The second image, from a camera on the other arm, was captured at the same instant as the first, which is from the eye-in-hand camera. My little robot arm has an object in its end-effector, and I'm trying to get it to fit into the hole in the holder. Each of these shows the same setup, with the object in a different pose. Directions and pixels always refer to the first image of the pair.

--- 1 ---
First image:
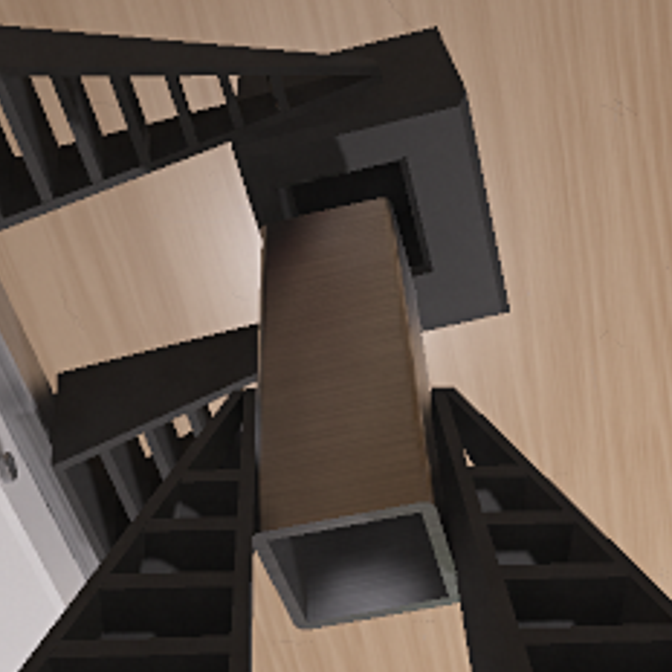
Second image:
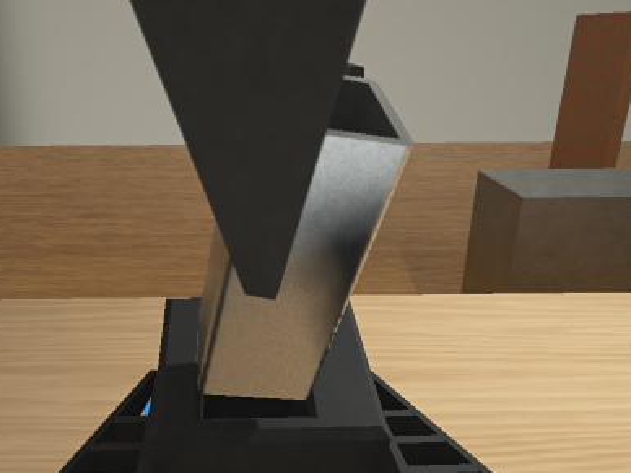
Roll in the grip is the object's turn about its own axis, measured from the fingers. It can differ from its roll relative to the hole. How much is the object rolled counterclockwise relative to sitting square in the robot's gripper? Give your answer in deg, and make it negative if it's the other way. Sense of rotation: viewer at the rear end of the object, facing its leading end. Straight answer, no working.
17
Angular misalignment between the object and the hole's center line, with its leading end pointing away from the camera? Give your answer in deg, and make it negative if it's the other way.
-9
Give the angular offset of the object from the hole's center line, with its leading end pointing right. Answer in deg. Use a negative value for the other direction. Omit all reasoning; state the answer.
2
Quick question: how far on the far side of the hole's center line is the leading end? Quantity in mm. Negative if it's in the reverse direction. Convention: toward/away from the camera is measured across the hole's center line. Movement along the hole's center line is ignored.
0
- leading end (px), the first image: (340, 259)

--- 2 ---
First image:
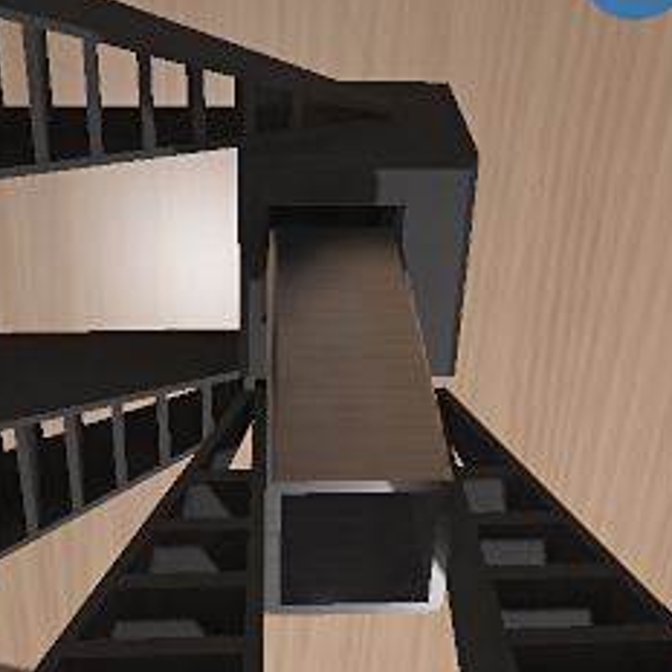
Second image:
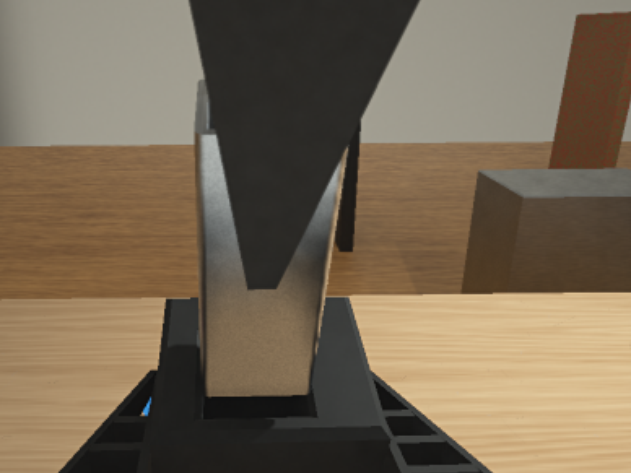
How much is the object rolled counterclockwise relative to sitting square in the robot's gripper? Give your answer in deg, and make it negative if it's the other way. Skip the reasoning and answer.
0
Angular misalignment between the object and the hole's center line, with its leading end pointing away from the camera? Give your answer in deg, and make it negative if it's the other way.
0
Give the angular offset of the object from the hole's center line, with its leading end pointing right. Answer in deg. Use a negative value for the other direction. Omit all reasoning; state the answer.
0
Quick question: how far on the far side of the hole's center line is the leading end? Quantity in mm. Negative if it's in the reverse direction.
0
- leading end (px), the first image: (332, 281)

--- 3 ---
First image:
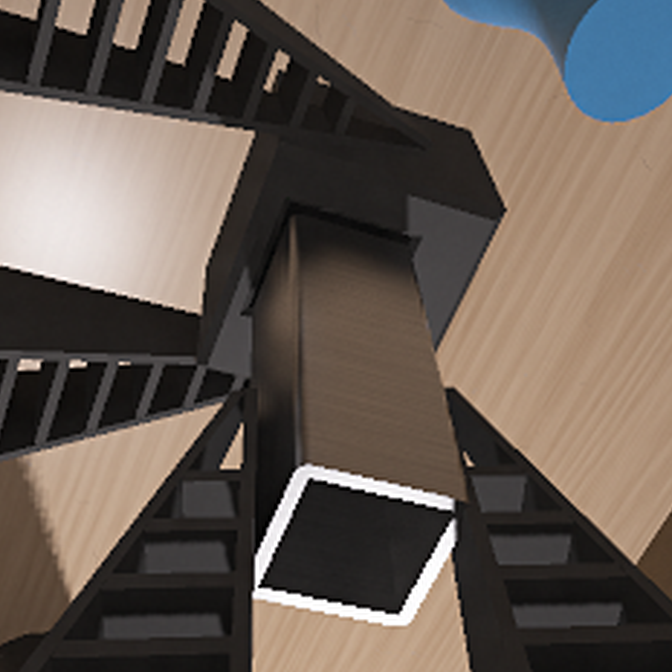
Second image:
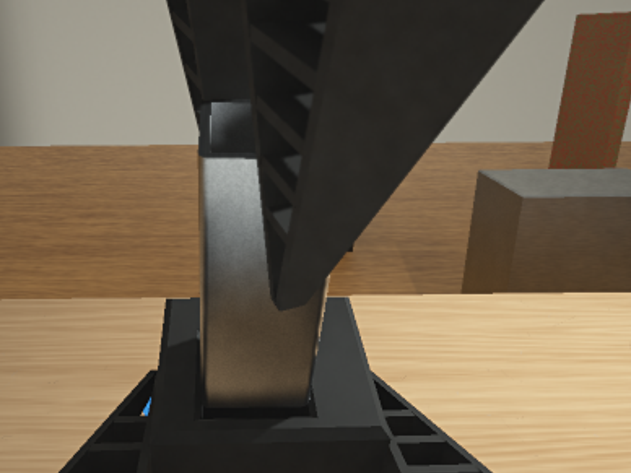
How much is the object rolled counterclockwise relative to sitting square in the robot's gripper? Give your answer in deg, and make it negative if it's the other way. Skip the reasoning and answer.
-18
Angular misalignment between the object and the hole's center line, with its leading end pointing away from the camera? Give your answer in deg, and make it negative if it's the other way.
0
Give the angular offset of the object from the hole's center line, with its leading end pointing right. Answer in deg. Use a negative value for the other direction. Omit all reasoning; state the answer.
0
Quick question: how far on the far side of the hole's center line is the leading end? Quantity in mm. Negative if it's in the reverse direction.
0
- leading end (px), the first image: (331, 281)

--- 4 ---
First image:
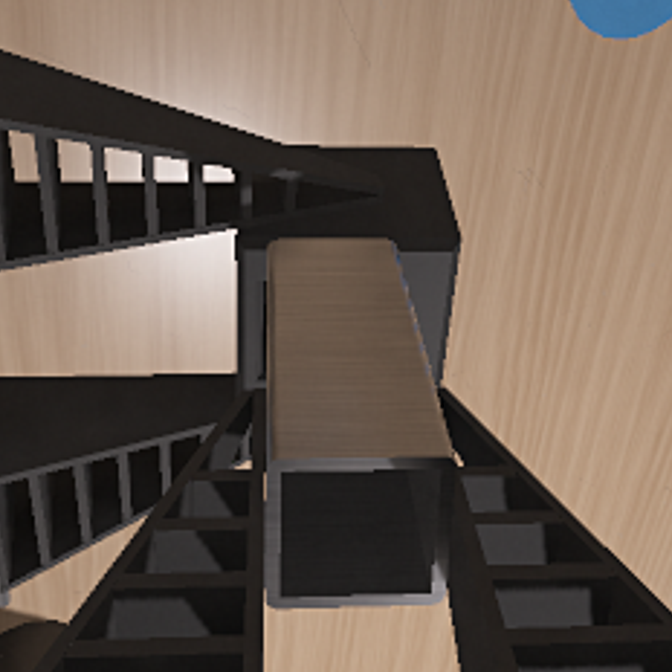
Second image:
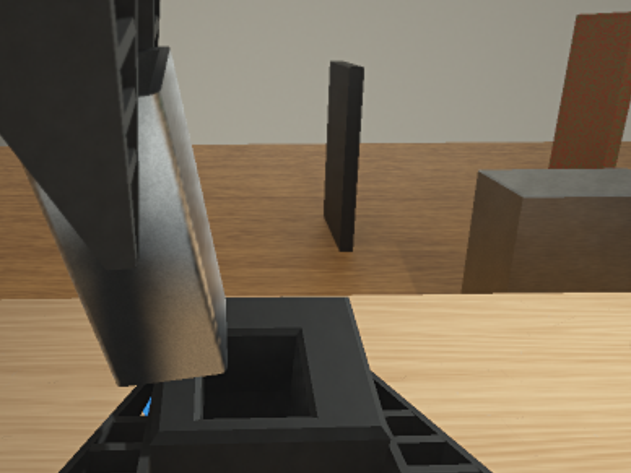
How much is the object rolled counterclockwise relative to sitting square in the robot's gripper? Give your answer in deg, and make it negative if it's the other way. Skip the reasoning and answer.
0
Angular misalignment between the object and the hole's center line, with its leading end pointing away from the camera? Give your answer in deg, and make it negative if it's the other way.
10
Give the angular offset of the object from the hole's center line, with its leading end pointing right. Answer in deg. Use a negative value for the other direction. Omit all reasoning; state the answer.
-1
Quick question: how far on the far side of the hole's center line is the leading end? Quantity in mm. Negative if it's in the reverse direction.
-15
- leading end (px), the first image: (331, 297)
